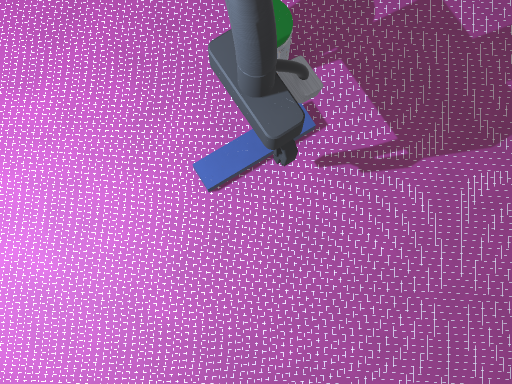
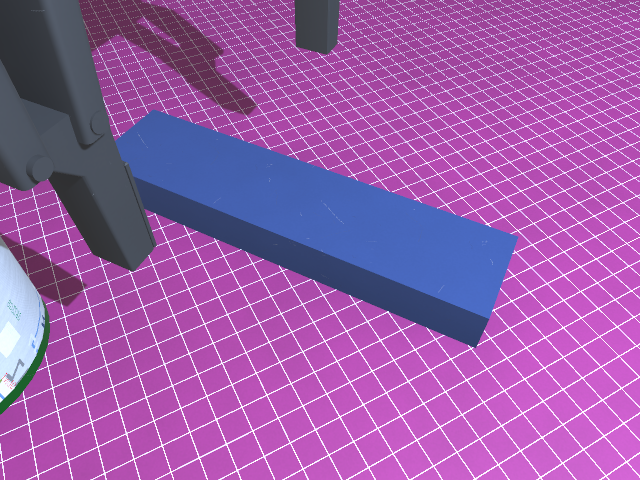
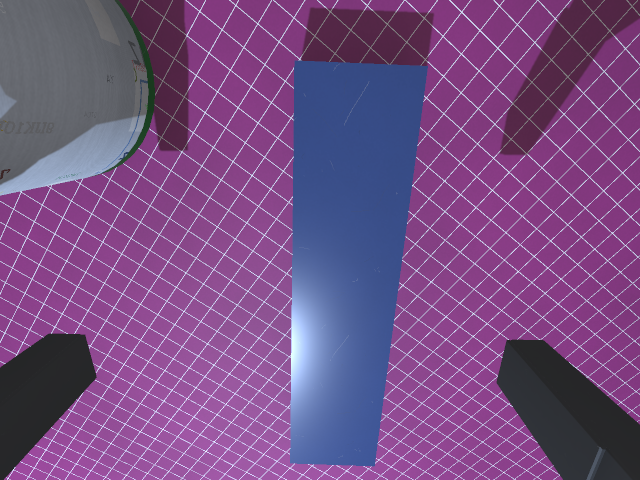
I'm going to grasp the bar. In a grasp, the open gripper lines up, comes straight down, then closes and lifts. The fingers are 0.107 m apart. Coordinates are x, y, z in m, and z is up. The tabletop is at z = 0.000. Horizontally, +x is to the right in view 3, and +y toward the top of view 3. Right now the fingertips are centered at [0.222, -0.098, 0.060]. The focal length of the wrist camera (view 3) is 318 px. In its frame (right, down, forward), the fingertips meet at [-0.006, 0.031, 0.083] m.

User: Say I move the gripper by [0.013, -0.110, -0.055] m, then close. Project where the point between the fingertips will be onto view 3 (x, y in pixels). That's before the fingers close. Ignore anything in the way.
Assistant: [333, 457]

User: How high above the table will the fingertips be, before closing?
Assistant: 0.005 m

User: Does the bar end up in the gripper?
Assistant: No.

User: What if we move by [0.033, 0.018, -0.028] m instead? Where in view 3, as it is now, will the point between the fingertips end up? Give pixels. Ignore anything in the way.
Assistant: [402, 254]

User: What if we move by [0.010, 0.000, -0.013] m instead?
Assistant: [332, 329]
